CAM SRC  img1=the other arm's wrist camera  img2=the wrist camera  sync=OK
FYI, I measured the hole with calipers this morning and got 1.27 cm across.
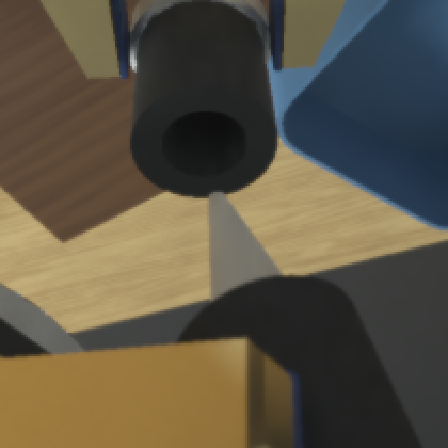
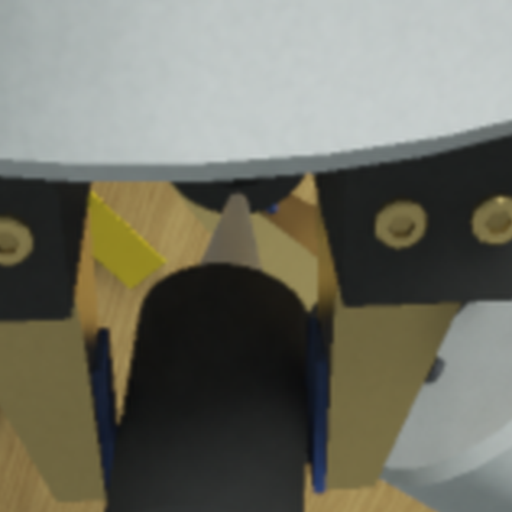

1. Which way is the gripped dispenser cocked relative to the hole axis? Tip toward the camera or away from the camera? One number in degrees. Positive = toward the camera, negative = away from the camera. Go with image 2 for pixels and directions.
10.2
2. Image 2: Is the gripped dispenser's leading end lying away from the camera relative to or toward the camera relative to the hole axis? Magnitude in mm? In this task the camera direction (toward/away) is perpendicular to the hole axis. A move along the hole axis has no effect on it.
2 mm away
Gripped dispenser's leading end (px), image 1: [216, 198]
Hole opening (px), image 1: [204, 144]
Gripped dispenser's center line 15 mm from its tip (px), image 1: [246, 286]
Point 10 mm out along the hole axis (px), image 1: [206, 194]
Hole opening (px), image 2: [236, 147]
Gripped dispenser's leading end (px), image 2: [237, 200]
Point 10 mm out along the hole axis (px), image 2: [236, 182]
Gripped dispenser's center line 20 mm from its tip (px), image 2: [226, 307]
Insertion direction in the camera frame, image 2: [-0.01, -0.62, 0.79]
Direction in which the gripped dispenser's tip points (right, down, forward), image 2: [0.07, -0.75, 0.66]
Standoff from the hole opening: 12 mm
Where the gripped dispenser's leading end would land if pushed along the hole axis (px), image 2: [237, 158]
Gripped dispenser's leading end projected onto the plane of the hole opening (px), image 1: [212, 138]
